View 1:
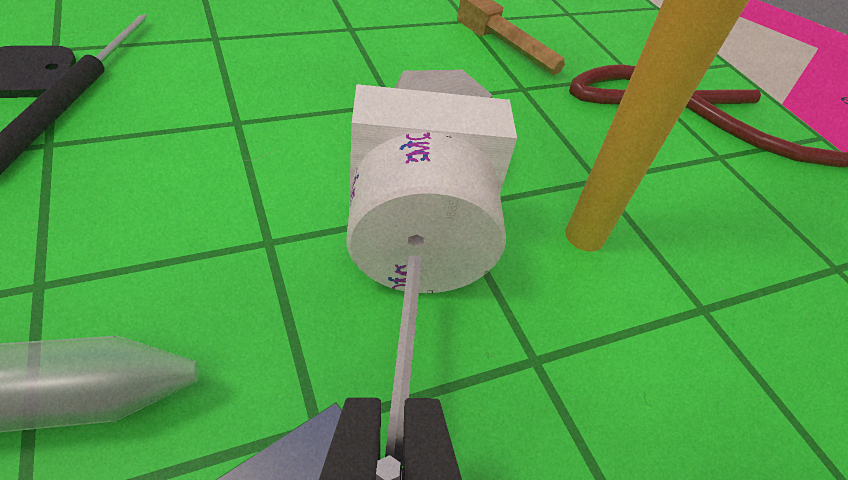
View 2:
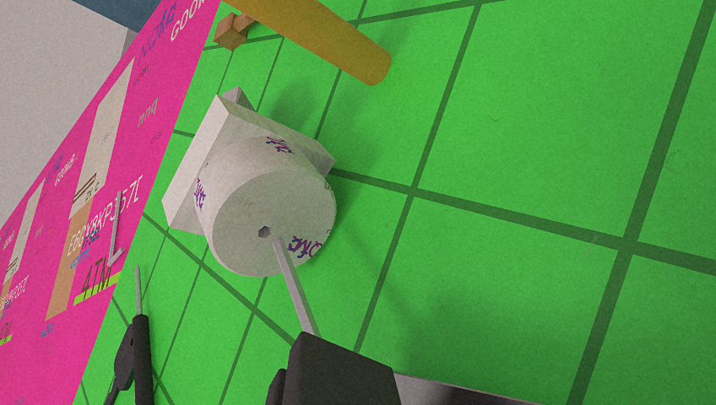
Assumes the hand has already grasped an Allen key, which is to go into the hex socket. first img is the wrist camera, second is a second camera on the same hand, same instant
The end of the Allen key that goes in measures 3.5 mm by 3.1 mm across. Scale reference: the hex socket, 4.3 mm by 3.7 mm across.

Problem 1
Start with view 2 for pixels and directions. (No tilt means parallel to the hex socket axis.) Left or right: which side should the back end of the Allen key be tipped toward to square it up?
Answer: Right
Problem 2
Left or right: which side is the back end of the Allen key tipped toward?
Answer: Left
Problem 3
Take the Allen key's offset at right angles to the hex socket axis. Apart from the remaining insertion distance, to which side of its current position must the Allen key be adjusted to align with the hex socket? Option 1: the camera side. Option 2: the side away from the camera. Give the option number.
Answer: 1
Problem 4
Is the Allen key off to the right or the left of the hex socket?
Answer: It's off to the right.
